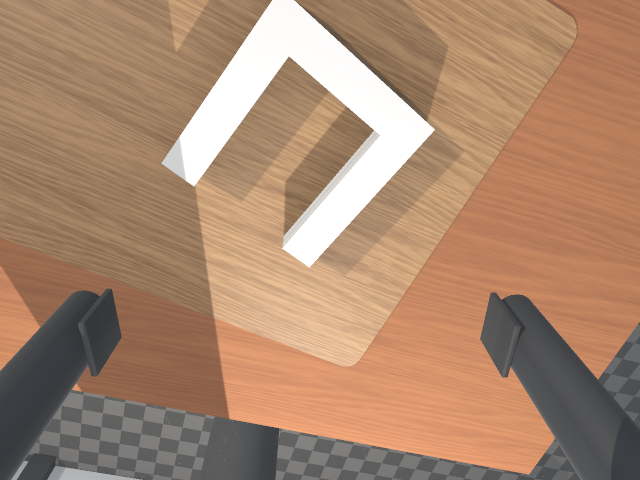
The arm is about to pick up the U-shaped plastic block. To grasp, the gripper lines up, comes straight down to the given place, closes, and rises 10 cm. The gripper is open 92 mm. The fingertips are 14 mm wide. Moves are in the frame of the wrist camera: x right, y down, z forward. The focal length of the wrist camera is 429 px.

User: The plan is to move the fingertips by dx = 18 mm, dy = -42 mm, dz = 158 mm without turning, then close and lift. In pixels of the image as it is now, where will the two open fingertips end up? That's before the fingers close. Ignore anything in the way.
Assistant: (267, 201) and (415, 203)

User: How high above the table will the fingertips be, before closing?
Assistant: 9 mm

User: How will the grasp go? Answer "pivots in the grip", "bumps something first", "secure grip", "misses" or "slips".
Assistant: secure grip
